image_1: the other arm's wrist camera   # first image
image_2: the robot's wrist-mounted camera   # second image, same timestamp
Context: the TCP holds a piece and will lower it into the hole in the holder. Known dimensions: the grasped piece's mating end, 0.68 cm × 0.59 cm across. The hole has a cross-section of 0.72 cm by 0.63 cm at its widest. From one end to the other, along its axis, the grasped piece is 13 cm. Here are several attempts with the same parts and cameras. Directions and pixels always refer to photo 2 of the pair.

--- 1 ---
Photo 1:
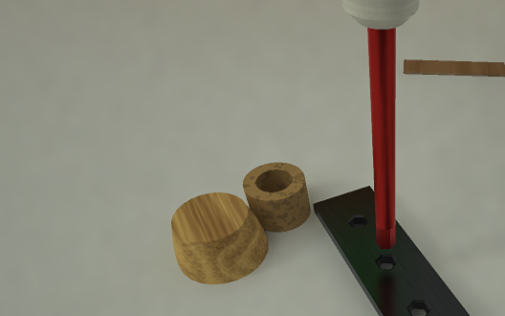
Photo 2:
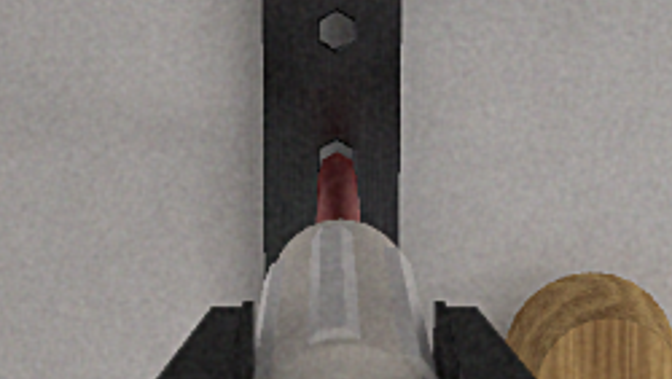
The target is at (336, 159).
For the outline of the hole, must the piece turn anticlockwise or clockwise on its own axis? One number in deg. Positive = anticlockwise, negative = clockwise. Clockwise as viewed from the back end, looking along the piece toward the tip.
0
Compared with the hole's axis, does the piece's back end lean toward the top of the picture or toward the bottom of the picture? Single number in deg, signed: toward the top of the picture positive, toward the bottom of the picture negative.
0
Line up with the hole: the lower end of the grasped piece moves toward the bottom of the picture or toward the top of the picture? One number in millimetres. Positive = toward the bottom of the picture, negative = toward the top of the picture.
0.0
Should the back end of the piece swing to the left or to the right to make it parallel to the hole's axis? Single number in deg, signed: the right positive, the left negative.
0
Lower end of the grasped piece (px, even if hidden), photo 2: (336, 169)

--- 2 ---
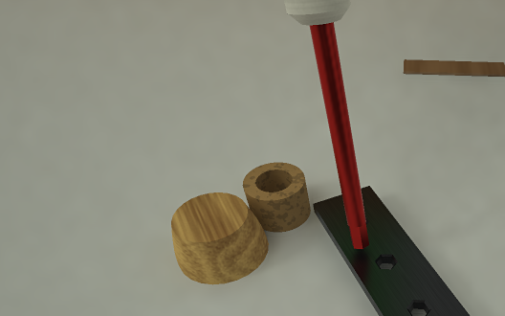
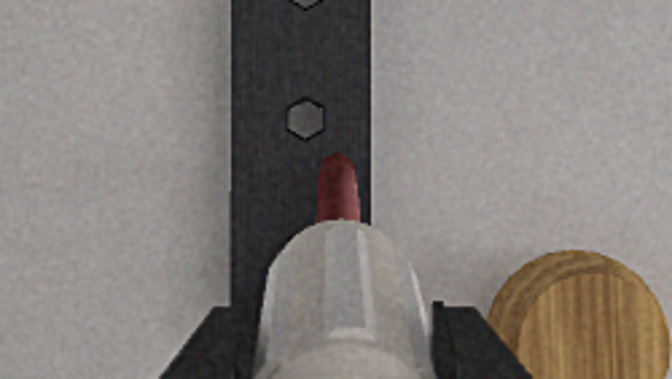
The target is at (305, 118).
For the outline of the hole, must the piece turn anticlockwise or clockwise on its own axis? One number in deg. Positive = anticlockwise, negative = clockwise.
11
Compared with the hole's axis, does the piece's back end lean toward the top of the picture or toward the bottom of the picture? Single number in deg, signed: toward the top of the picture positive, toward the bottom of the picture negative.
-13
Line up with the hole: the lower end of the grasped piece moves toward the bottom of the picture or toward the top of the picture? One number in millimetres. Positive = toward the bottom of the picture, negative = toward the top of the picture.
-9.5
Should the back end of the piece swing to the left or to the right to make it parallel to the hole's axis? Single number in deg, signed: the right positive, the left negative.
0
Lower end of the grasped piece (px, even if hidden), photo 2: (336, 169)

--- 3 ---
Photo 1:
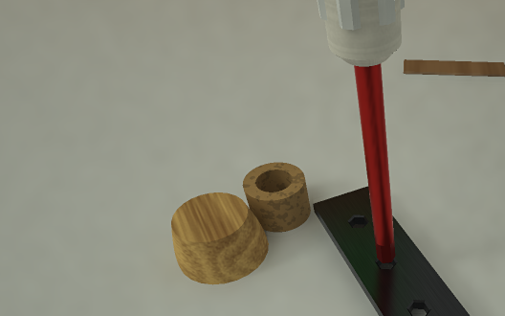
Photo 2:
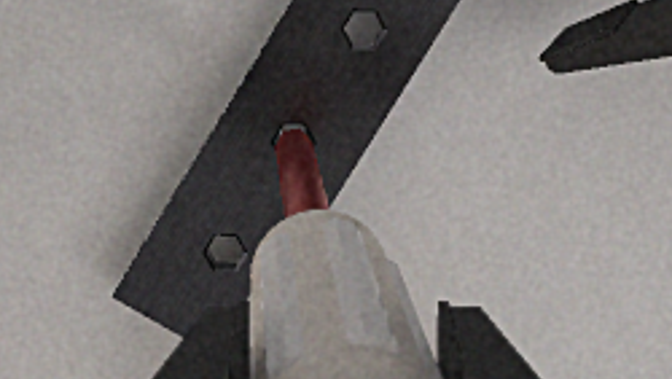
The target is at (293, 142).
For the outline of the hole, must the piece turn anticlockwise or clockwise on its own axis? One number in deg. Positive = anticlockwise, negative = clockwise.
-9
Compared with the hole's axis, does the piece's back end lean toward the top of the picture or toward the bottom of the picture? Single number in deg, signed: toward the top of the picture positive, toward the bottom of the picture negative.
-2
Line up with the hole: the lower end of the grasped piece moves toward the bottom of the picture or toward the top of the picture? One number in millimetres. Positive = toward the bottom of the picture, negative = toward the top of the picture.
0.1
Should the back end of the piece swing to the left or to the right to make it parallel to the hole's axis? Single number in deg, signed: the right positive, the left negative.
-3
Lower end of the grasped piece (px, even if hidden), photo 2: (293, 144)

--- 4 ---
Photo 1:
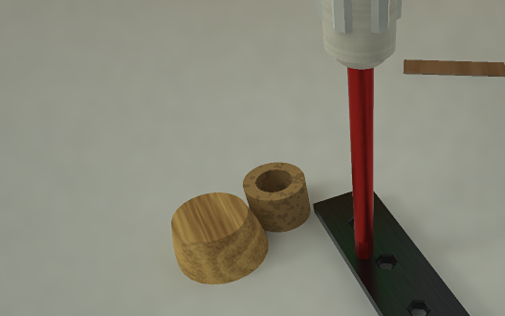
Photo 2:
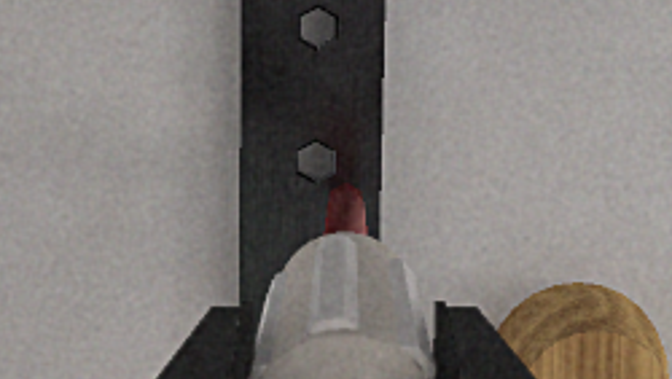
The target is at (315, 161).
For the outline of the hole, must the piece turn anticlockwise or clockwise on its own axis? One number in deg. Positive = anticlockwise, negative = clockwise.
-1
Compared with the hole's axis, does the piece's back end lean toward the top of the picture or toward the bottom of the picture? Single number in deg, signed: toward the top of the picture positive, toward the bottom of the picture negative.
3
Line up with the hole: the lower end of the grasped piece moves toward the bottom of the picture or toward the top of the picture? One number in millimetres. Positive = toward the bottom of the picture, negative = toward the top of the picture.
-7.2
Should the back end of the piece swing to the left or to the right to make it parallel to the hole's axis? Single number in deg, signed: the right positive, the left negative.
1
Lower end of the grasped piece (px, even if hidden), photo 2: (345, 200)
